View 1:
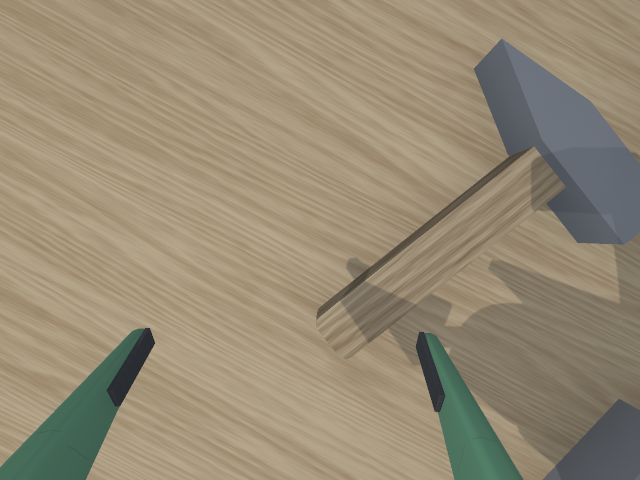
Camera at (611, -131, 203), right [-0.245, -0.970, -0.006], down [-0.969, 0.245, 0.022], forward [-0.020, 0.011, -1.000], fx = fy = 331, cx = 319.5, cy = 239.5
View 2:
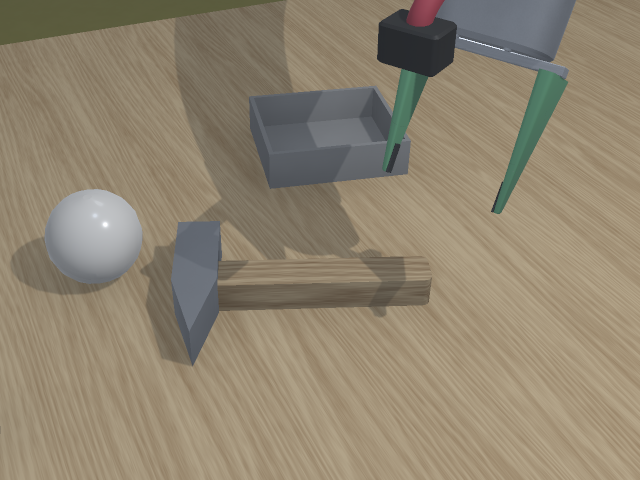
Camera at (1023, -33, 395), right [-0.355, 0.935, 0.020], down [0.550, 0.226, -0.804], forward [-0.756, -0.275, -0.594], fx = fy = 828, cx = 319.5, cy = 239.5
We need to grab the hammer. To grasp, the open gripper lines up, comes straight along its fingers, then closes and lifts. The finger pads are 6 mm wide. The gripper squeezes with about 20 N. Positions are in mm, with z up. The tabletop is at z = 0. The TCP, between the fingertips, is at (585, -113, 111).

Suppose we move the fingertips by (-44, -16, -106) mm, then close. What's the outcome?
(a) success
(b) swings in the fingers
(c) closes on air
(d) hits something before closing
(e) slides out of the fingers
e

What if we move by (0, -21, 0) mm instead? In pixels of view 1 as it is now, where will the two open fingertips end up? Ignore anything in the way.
(226, 316) and (490, 320)

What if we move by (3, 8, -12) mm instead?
(144, 321) and (378, 325)

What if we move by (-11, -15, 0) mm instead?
(214, 359) and (478, 364)

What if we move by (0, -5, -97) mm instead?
(246, 280) and (376, 282)

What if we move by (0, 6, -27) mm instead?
(176, 315) and (380, 319)

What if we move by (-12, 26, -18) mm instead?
(114, 372) and (334, 376)

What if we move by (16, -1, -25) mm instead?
(179, 269) and (388, 272)
